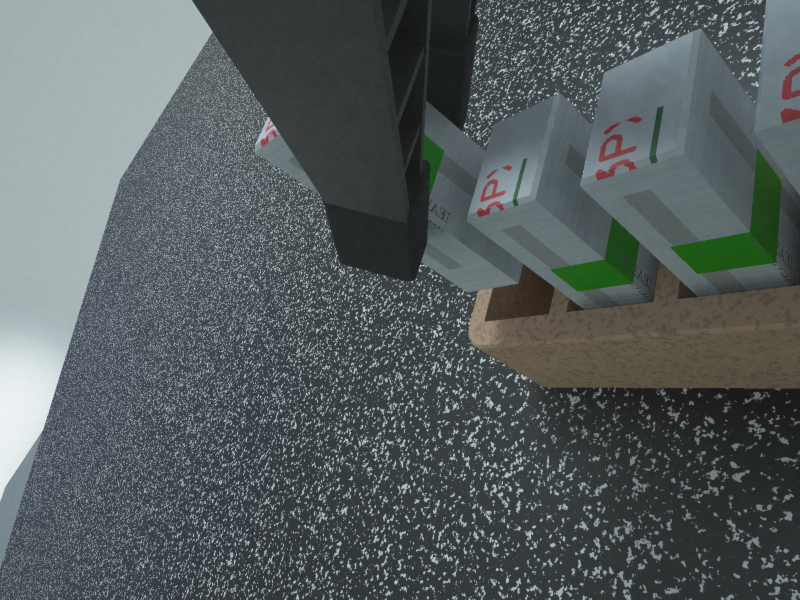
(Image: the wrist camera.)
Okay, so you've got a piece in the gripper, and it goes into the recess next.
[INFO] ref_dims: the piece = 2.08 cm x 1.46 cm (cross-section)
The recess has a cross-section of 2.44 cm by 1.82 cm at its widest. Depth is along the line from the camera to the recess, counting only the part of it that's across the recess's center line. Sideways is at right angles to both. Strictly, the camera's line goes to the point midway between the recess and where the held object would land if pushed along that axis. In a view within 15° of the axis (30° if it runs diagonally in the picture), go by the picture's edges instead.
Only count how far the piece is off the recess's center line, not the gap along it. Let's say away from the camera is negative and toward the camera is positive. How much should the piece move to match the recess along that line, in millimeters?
+1.0 mm
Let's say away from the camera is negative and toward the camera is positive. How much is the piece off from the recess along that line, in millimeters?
-1.0 mm
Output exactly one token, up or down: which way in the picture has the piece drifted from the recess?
up
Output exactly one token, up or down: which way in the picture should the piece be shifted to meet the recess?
down
